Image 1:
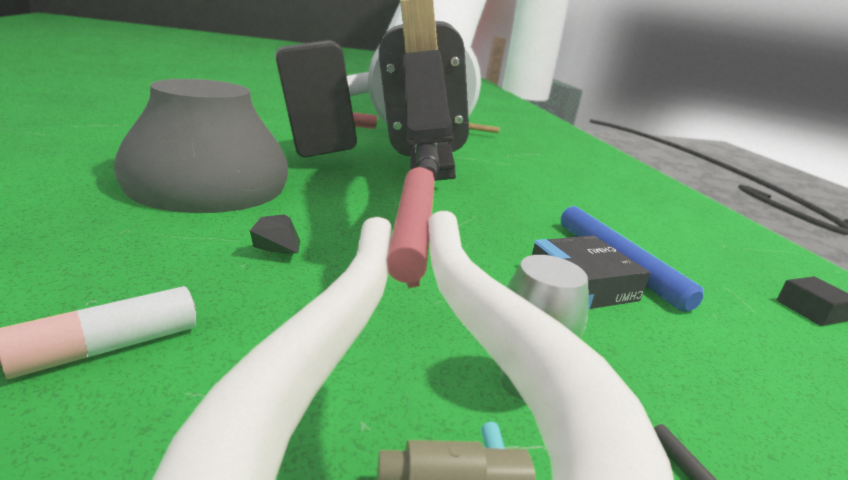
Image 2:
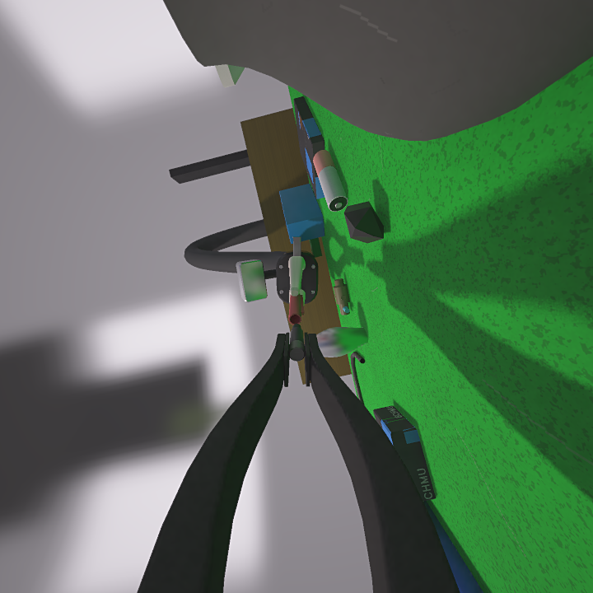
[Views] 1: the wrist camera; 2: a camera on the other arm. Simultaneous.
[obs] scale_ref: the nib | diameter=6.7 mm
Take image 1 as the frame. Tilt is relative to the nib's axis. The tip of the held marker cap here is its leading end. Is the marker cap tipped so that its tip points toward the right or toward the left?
Its tip points toward the right.
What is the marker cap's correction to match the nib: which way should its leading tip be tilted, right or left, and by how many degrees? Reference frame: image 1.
Left, 4 degrees
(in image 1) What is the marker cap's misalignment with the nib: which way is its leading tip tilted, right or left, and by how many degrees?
Right, 4 degrees
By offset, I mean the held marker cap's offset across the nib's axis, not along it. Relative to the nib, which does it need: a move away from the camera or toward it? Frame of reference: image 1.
away
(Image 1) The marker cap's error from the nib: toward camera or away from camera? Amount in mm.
Toward camera, 1 mm.
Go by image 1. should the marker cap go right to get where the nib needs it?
yes
